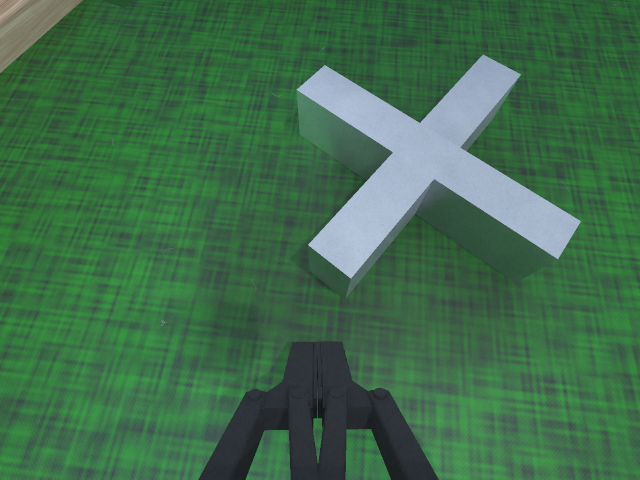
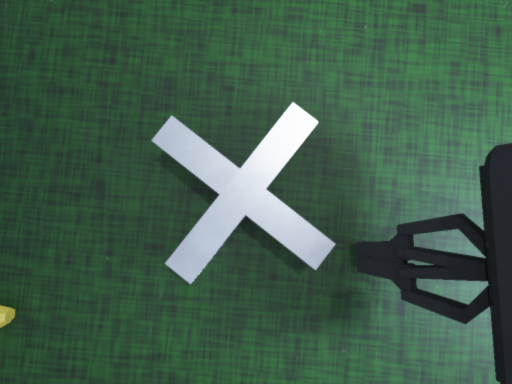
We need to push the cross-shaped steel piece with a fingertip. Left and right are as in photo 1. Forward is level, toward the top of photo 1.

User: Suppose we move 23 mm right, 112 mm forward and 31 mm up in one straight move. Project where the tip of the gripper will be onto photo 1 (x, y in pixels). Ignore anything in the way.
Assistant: [364, 107]

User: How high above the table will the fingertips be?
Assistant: 38 mm

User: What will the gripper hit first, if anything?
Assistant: The cross-shaped steel piece

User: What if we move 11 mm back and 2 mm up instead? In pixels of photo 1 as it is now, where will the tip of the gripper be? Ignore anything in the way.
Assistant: [317, 376]
